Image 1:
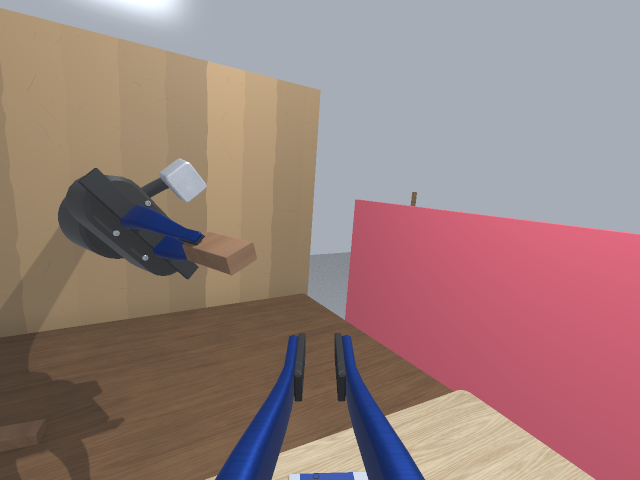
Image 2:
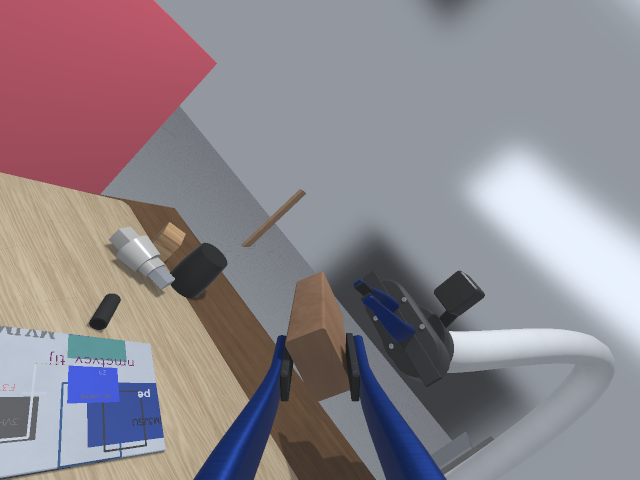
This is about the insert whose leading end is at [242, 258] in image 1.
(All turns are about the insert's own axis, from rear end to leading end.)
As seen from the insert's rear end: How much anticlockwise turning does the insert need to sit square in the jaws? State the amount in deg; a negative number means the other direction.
-23
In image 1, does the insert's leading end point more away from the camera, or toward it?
toward
